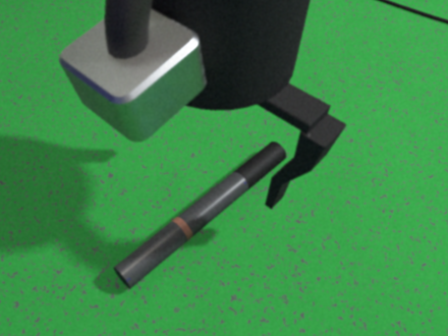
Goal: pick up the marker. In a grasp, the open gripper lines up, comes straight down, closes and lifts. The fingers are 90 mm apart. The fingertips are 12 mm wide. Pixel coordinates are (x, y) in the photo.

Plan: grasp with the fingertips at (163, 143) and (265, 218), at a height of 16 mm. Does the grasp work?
No
